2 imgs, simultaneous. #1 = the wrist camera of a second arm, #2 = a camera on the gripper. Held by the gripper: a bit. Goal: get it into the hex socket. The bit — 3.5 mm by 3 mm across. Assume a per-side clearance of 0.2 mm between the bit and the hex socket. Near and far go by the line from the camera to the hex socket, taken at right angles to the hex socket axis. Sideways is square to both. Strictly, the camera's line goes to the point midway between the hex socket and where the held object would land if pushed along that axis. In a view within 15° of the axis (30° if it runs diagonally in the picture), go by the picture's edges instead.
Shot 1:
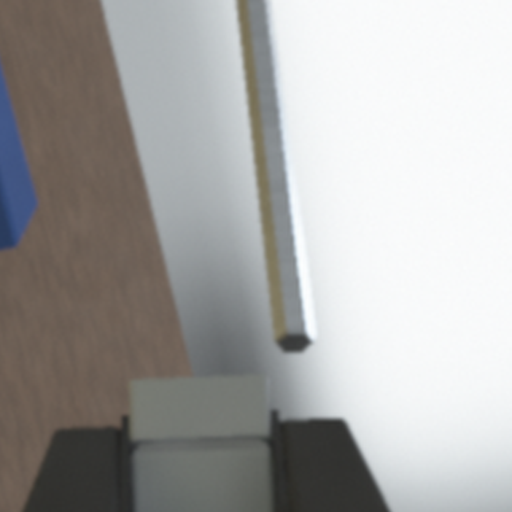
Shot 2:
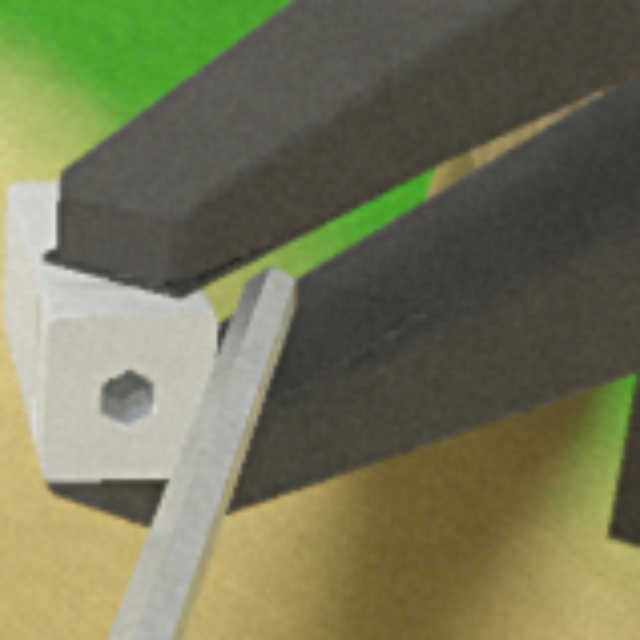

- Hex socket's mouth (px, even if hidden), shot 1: (199, 395)
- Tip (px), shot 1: (295, 343)
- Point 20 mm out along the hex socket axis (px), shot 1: (190, 182)
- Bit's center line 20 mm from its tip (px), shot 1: (273, 163)
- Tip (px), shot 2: (271, 290)
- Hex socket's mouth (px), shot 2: (128, 399)
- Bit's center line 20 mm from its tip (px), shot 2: (223, 424)
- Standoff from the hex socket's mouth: 1.7 mm
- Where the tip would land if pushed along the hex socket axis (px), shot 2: (266, 280)
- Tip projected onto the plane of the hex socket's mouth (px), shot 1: (296, 363)
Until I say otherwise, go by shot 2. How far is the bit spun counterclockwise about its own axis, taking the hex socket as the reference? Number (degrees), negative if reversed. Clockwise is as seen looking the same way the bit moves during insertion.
6
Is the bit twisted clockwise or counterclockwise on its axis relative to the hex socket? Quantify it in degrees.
6 deg counterclockwise
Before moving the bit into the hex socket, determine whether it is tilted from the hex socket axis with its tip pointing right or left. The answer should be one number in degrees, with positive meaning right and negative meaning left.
18
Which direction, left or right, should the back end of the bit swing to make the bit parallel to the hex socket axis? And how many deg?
18 deg right
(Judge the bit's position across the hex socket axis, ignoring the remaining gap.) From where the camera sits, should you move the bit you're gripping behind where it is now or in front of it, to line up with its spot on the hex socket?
Behind
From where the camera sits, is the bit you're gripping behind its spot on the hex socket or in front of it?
In front
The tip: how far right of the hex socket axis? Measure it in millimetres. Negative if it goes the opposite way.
11.2
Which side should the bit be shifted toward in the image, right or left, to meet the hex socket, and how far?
Left, 11.2 mm
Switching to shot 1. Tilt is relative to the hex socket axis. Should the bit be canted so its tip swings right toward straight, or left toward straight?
Left
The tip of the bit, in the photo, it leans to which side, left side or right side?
right
